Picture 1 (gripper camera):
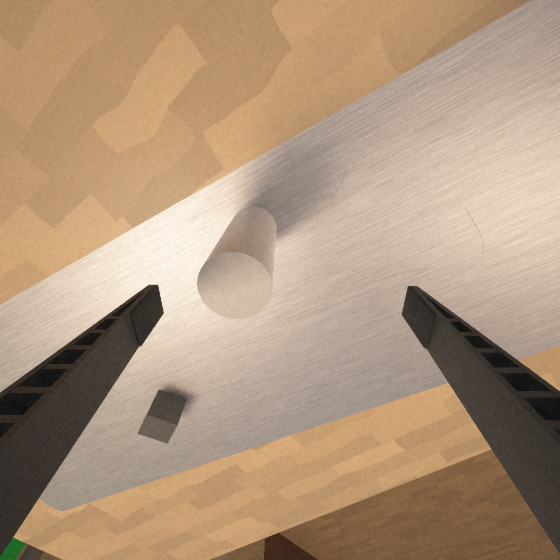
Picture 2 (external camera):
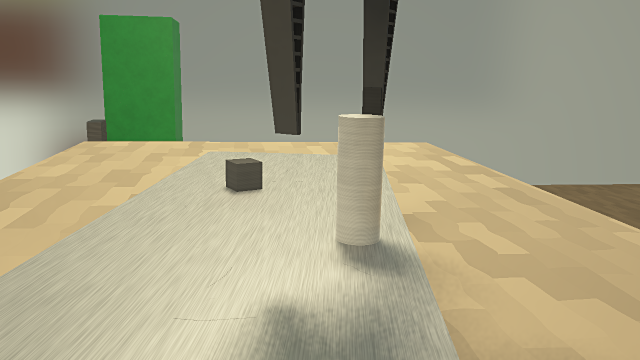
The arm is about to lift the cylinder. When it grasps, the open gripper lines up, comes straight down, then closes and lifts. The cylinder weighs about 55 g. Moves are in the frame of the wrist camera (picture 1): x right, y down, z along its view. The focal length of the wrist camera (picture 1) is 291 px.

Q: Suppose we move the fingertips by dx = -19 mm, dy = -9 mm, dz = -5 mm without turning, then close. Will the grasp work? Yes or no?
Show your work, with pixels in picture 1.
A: Open fingertips: [111, 277] and [362, 278]
Their height above the table: 78 mm
Way in: clear.
The fingers overlap it by 6 mm from their tips.
Width at the pads: 30 mm
Once gripped, the pads press on it head-on.
Weight: about 55 g
Center of mass: [246, 251], 2 mm horizontally from the middle of where it's gripped
The pads can hold that.
Answer: Yes
